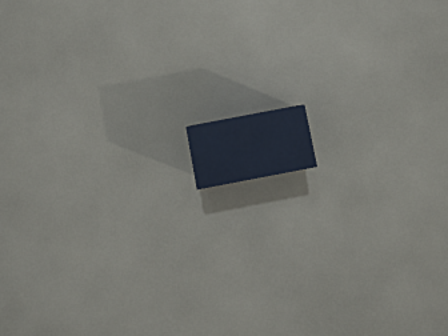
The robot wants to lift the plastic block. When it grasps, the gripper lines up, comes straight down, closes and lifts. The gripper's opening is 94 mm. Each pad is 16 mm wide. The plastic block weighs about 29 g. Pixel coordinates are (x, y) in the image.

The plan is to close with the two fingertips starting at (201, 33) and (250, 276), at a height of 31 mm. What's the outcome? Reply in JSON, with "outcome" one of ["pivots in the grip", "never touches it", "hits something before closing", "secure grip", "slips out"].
{"outcome": "never touches it"}
